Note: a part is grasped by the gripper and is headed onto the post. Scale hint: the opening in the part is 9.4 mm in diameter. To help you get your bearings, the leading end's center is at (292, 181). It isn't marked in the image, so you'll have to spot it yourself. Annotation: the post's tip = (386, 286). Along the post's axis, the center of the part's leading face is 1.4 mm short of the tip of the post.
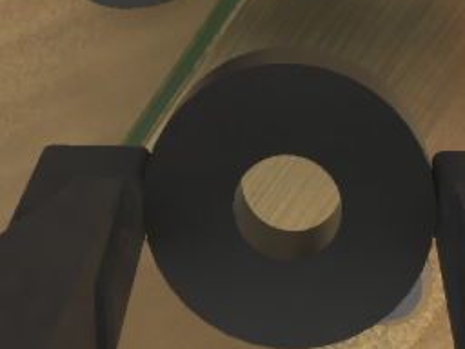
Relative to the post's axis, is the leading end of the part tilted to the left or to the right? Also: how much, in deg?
right, 1 degree

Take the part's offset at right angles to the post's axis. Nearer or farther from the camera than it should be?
nearer

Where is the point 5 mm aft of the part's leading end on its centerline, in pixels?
(289, 199)

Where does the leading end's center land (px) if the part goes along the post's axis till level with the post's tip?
(292, 176)
